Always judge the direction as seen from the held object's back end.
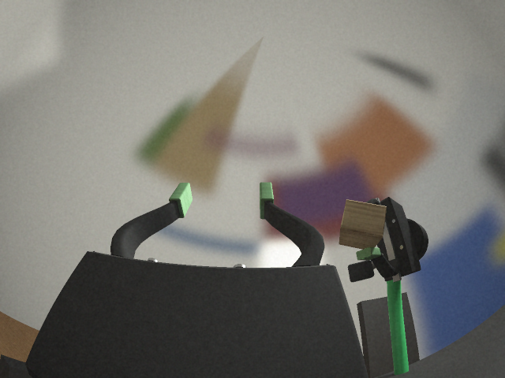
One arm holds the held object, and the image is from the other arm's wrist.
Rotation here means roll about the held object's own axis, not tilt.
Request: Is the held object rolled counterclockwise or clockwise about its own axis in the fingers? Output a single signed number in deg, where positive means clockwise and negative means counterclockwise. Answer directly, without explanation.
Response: -25
